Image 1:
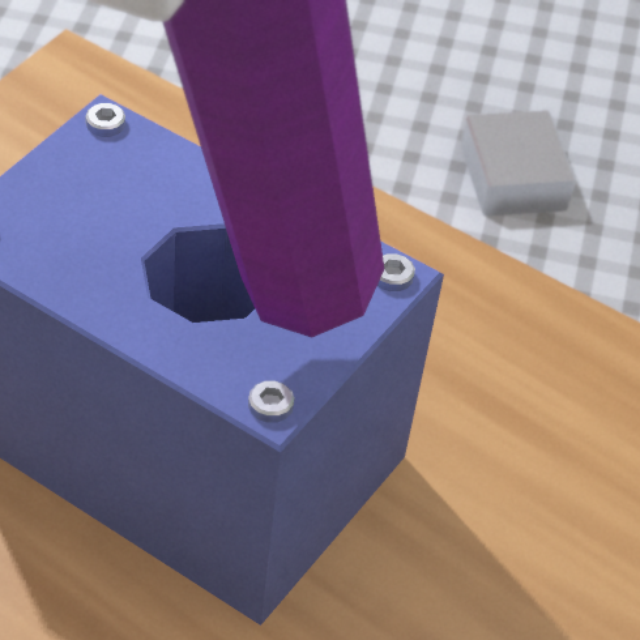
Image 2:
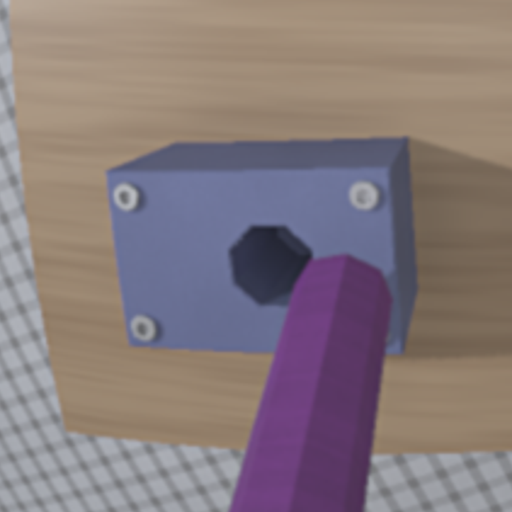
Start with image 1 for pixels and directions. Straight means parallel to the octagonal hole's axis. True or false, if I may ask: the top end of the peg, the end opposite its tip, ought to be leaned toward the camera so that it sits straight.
False
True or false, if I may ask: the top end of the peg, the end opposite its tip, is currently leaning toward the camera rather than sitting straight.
True
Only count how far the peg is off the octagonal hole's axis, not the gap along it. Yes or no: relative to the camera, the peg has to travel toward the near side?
No
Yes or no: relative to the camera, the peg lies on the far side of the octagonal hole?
No
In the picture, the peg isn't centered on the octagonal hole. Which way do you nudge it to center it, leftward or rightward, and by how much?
Leftward, 14.3 mm
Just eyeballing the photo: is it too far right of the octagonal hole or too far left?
It's too far right.
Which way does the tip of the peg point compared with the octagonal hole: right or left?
Right
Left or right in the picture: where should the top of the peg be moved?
Right
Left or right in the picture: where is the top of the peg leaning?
Left
